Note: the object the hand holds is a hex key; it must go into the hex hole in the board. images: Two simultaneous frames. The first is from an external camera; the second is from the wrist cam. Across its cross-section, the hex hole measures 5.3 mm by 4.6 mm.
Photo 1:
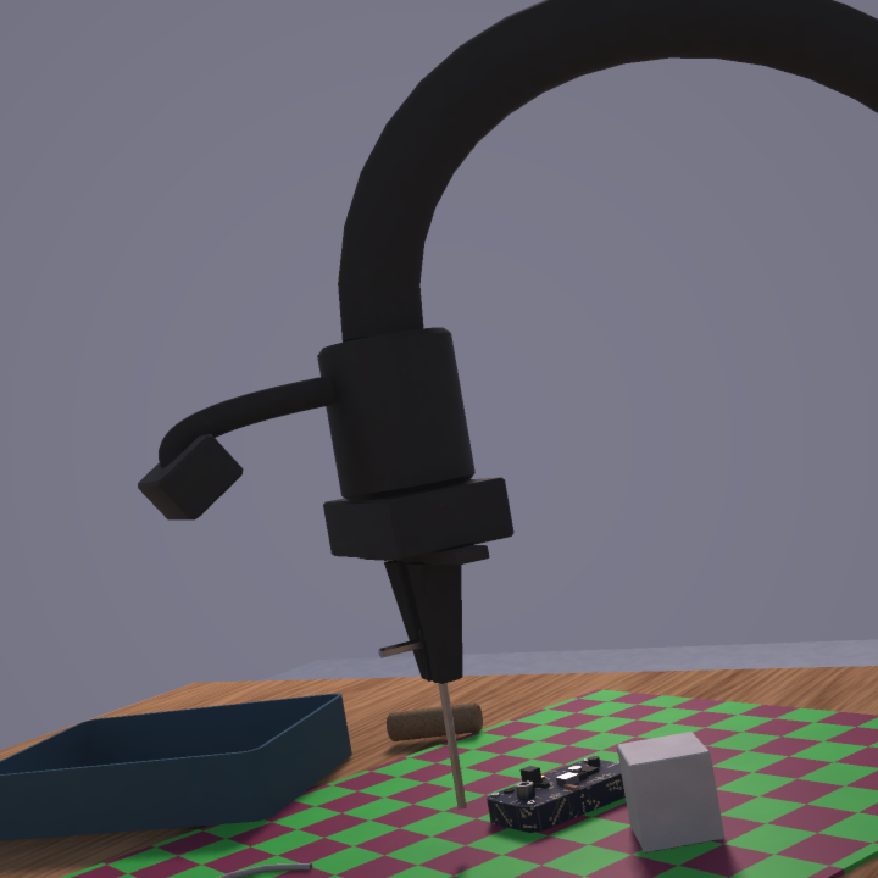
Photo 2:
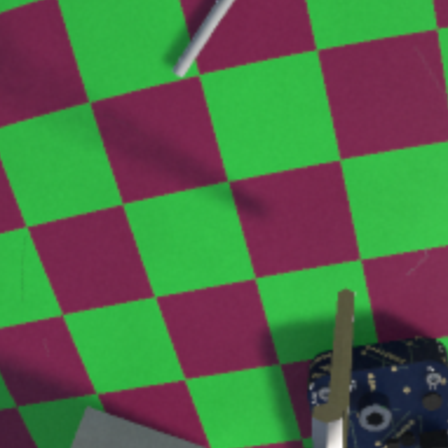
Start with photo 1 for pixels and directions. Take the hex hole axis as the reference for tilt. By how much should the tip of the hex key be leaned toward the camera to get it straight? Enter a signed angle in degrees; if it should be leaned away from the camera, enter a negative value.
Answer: 3°
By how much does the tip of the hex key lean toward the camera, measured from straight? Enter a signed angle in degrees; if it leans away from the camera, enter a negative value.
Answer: -3°
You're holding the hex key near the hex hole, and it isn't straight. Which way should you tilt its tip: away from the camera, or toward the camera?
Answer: toward
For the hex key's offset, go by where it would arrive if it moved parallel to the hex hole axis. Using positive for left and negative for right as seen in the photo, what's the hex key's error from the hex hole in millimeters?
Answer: +31.9 mm
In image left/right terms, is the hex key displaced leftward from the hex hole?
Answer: Yes
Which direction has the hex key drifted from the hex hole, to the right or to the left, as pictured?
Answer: It has drifted to the left.
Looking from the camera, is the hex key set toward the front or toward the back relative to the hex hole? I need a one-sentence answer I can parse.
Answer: It is set toward the front.
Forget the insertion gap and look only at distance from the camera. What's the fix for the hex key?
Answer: Move it away from the camera.
